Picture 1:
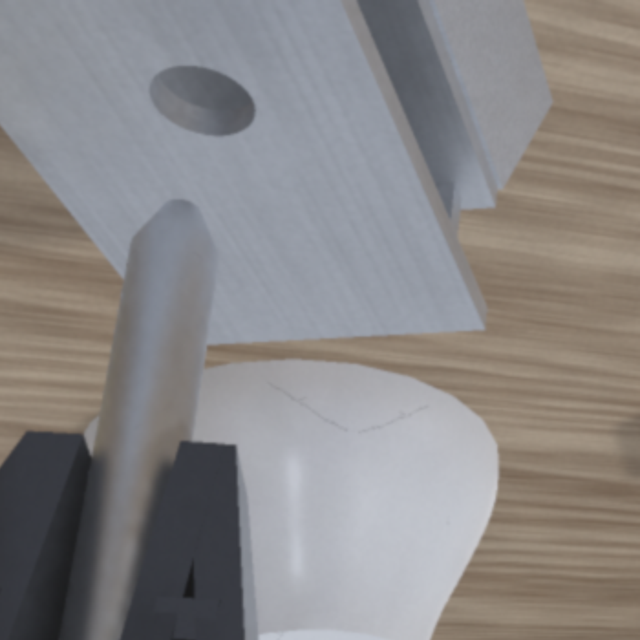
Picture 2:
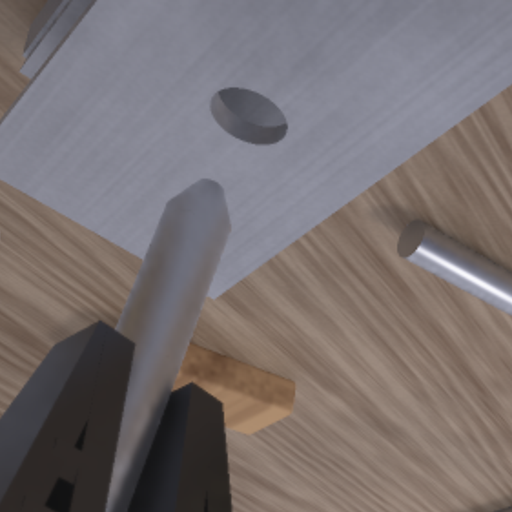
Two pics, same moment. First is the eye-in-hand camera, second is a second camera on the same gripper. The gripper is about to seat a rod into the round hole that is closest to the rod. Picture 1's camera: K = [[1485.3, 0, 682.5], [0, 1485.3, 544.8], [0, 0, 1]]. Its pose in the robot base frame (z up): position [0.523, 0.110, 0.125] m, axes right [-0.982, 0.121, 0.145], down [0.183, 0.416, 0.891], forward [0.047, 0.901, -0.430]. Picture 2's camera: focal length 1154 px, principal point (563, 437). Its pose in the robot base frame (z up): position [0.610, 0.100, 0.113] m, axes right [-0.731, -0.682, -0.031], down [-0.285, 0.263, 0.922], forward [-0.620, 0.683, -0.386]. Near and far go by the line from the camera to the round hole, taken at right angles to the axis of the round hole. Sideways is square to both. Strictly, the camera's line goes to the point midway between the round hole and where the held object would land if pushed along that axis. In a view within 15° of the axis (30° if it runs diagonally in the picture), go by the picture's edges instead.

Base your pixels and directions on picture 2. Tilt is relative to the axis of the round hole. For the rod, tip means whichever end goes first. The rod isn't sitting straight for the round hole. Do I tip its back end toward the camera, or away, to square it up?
Toward

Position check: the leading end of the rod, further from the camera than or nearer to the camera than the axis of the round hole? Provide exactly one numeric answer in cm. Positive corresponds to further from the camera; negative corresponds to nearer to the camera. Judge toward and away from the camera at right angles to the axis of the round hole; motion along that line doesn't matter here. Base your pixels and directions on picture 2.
0.1

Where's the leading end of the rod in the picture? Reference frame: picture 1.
(182, 209)

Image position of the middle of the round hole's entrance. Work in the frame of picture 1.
(202, 101)

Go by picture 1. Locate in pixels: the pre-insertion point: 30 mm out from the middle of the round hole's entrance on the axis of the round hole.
(146, 396)

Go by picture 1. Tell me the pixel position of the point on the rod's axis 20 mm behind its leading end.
(148, 415)

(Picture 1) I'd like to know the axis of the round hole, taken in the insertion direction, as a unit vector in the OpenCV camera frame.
[0.02, -0.91, 0.42]

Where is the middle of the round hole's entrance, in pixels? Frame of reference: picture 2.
(248, 117)

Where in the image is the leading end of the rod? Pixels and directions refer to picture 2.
(210, 187)

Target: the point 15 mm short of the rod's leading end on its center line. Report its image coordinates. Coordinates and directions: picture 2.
(167, 297)

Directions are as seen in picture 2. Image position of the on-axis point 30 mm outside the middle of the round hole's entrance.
(167, 328)

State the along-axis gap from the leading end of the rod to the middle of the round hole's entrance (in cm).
1.1

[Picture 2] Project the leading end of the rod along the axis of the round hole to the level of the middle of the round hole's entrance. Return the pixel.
(237, 118)

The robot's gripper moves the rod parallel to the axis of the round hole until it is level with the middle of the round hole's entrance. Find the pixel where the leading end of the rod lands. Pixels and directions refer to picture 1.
(201, 112)
